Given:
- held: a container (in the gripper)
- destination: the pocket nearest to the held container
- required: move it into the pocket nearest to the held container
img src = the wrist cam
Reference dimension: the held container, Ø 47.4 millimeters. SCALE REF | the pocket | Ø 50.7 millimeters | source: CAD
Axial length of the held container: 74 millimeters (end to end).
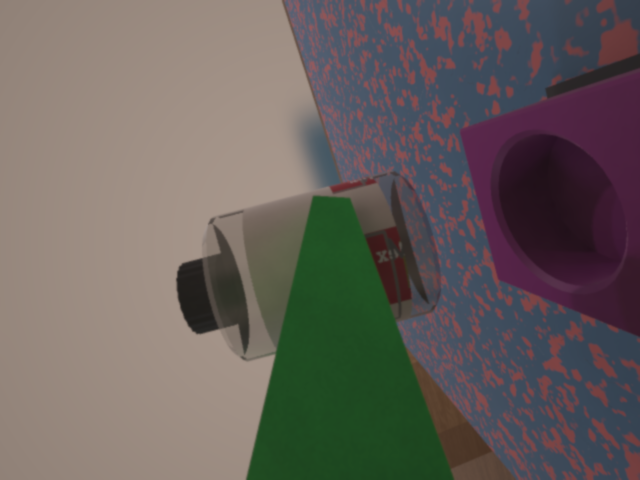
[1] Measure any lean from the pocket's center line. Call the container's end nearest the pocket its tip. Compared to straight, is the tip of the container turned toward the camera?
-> Yes

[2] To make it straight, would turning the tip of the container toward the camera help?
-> No

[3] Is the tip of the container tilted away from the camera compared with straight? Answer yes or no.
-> no

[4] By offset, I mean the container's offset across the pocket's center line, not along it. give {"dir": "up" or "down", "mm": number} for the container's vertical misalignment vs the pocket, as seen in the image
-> {"dir": "up", "mm": 6.8}

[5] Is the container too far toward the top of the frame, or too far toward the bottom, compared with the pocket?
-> Too far toward the top

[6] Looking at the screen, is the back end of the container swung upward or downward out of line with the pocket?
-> upward

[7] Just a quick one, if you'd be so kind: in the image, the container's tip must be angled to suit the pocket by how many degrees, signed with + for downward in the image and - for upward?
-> -5.6°

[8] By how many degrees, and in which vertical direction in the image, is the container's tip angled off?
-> 5.6° down

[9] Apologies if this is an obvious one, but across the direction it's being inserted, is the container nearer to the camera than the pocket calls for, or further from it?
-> further

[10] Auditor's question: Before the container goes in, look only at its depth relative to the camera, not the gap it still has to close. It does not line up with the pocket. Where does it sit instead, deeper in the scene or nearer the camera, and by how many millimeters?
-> Deeper in the scene, 4.2 mm

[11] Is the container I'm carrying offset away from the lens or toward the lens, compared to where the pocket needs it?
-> It's offset away from the lens.
